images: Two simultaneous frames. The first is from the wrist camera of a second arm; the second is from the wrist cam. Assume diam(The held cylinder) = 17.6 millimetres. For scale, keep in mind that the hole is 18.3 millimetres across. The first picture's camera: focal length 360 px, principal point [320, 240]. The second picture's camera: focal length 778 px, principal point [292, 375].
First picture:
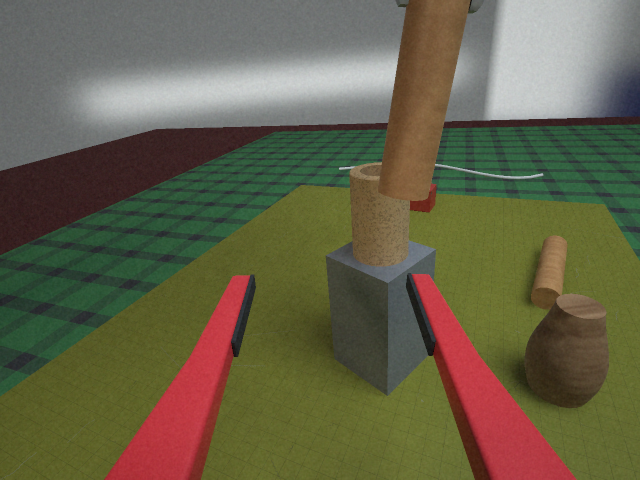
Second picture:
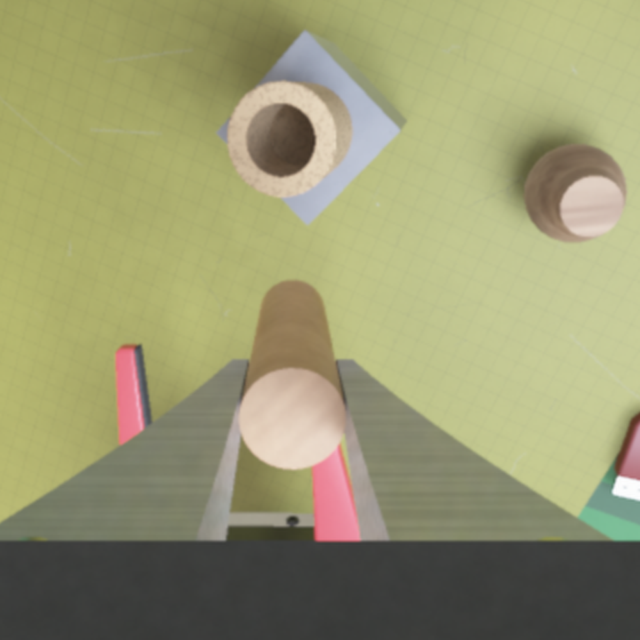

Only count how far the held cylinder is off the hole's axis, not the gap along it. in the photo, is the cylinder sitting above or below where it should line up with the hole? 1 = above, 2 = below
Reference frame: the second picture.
2

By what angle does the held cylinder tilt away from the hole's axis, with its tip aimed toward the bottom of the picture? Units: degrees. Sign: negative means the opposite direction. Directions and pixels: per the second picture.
+4

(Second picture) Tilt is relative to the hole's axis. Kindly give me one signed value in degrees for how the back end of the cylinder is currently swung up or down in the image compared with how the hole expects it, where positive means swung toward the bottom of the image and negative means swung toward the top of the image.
-4°

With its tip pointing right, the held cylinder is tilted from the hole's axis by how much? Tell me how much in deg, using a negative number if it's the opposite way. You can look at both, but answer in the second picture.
-10

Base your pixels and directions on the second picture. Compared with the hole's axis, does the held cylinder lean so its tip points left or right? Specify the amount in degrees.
10° left

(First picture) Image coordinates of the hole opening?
[379, 170]

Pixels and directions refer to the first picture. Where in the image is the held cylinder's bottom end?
[402, 193]

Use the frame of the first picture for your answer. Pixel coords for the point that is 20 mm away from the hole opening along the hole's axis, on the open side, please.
[379, 125]

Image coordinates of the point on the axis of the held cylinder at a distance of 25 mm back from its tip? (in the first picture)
[416, 118]

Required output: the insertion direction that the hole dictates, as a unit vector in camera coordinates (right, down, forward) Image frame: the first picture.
[0.08, 0.89, 0.45]

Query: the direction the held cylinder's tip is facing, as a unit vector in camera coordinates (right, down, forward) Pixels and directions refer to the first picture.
[-0.09, 0.91, 0.40]

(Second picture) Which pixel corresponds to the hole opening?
[280, 140]

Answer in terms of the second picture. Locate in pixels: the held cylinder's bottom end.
[292, 311]

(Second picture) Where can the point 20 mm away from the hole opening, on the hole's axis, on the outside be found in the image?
[265, 146]

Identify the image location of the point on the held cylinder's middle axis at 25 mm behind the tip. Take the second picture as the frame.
[292, 333]

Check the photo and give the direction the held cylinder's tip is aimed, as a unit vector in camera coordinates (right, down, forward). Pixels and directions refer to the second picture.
[0.00, -0.29, 0.96]

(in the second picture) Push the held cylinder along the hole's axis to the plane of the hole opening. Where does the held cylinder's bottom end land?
[295, 308]

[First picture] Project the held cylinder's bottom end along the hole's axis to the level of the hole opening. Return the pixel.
[402, 203]

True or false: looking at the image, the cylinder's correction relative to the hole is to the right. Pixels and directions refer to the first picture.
False

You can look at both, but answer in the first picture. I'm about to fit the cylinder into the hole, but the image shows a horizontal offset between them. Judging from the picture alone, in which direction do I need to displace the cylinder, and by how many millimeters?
Left, 9.1 mm.
